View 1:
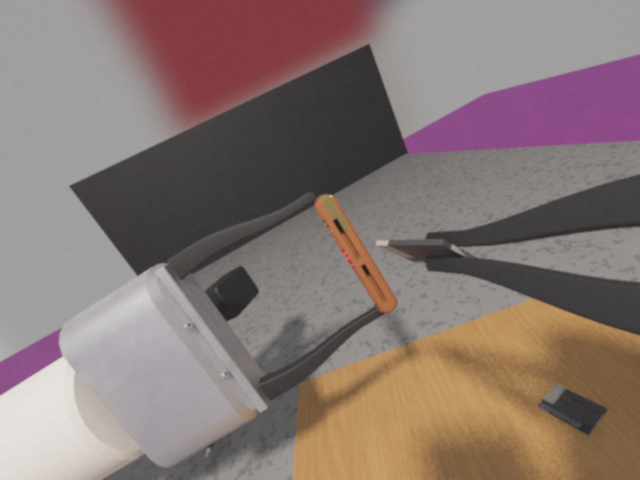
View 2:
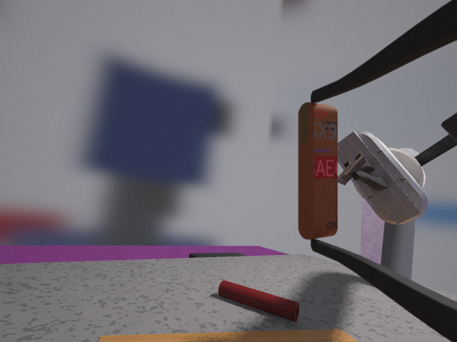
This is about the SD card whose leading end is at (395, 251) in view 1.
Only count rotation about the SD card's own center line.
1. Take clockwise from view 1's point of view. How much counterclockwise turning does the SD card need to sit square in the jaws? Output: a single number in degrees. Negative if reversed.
17
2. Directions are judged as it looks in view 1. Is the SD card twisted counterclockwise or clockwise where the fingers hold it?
Clockwise
